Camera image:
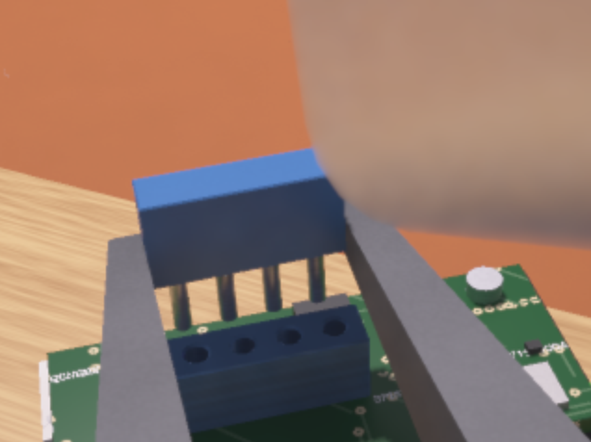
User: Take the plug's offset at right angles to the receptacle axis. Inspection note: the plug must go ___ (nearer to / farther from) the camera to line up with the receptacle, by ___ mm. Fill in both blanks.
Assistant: Nearer to, 7.4 mm

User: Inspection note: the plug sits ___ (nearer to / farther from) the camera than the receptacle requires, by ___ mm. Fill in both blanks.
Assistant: Farther from, 7.4 mm

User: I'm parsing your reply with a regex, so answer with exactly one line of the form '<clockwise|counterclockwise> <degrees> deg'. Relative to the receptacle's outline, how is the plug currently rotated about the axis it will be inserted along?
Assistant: counterclockwise 2 deg

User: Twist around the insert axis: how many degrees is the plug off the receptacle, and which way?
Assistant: 2°, counterclockwise

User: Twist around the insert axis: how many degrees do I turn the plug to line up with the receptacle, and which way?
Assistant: 2°, clockwise

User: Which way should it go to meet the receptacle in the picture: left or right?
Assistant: Right

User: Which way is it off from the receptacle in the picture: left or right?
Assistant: Left
